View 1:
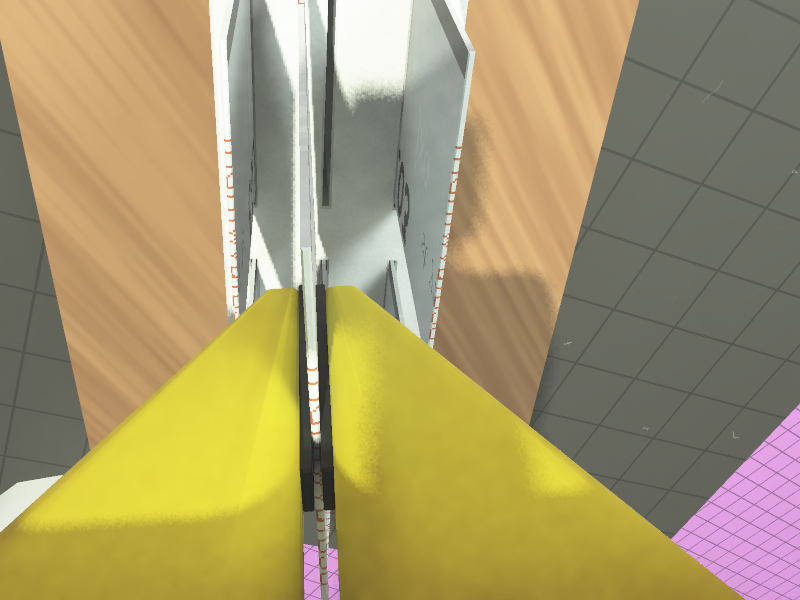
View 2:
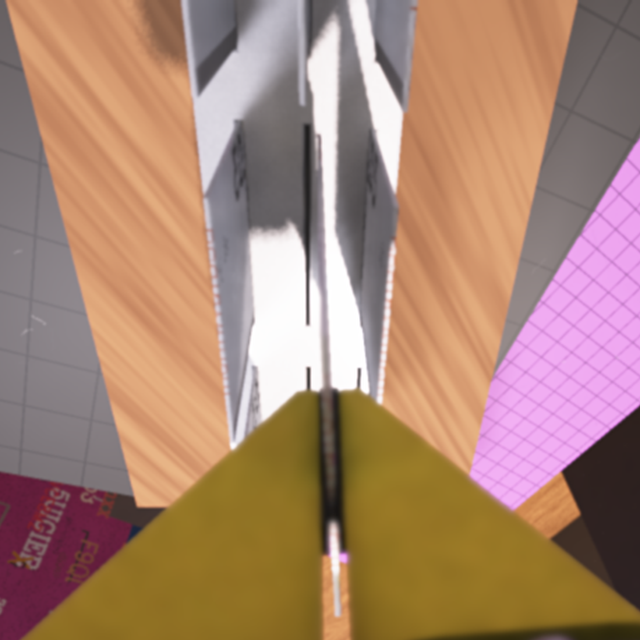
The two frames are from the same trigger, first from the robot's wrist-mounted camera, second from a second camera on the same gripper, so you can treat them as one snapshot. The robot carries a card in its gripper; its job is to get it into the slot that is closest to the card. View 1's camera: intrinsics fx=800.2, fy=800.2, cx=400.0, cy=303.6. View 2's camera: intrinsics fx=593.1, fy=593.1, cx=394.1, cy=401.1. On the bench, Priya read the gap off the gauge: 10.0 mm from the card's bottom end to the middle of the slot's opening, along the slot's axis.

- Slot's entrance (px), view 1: (329, 87)
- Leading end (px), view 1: (307, 114)
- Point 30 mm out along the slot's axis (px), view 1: (335, 158)
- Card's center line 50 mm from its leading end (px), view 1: (311, 266)
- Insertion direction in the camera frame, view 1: [-0.10, -0.61, 0.79]
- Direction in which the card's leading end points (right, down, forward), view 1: [-0.10, -0.61, 0.79]
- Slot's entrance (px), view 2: (307, 236)
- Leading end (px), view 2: (325, 248)
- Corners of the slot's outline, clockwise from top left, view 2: (303, 128), (310, 129), (310, 323), (305, 323)
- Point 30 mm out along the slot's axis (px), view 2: (306, 288)
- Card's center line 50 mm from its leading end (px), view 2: (328, 358)
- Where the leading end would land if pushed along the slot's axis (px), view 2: (324, 232)
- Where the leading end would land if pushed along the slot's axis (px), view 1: (306, 92)
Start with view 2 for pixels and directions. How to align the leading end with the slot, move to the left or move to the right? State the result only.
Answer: Left
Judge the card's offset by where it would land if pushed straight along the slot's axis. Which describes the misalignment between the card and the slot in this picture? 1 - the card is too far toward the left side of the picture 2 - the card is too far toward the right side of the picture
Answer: 2
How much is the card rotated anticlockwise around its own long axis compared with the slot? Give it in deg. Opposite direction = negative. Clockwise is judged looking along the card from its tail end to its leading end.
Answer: 3
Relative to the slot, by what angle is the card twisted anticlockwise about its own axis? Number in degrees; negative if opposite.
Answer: 3
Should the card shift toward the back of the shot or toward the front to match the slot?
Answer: Toward the back
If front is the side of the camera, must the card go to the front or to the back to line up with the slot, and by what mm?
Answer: To the back, 1.2 mm.
